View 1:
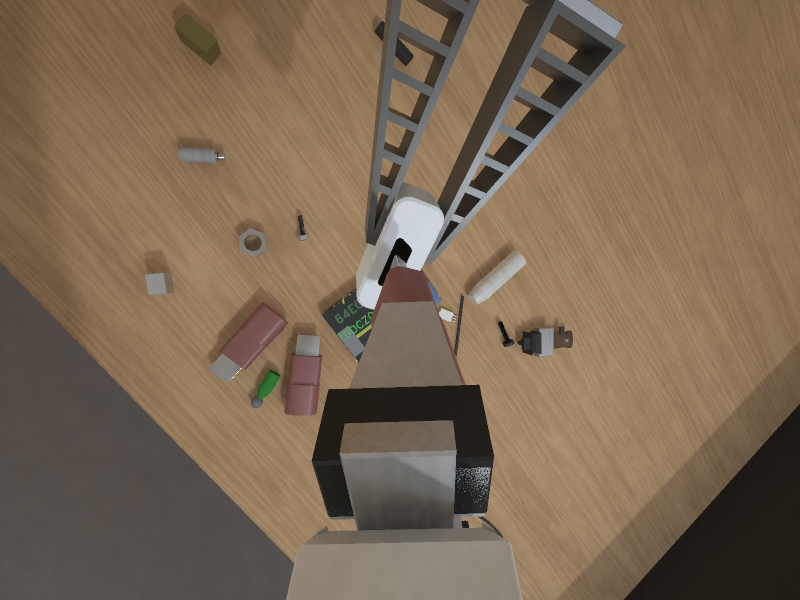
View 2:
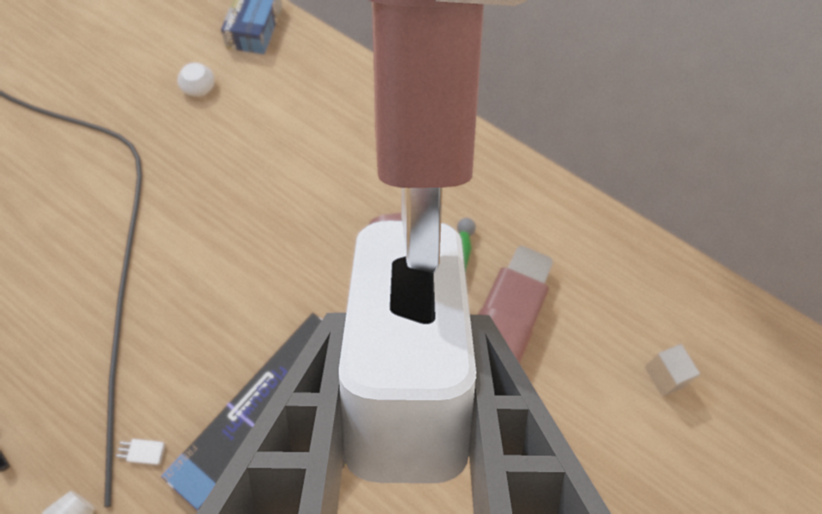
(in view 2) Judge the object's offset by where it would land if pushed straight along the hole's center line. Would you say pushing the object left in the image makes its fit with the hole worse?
No
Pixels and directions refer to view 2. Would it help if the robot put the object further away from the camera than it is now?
No
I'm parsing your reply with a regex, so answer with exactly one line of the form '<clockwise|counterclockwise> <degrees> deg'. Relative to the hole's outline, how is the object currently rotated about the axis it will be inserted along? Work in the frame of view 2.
counterclockwise 4 deg
